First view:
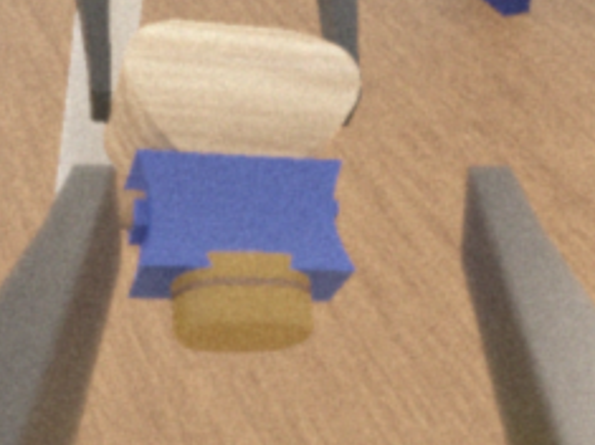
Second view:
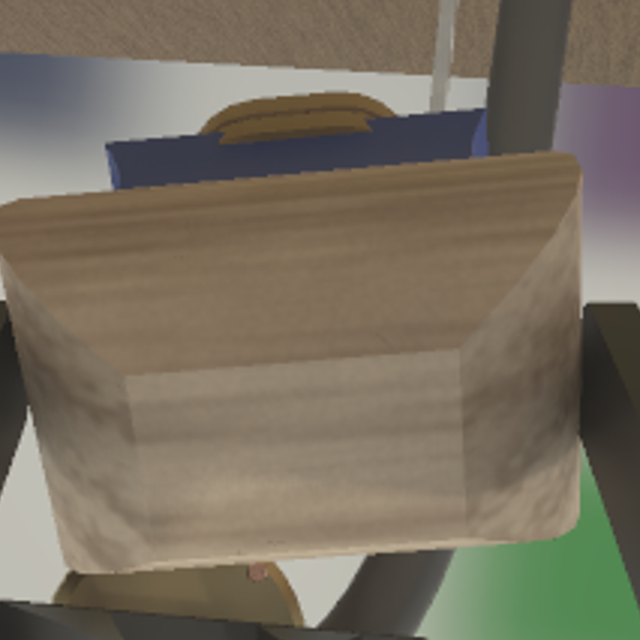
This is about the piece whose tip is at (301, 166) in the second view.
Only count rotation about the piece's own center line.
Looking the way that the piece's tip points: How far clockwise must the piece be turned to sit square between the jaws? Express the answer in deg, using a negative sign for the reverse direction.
5
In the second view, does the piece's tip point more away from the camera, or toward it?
Away
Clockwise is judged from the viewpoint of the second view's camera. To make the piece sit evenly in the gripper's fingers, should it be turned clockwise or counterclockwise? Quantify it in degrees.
Clockwise, 5°
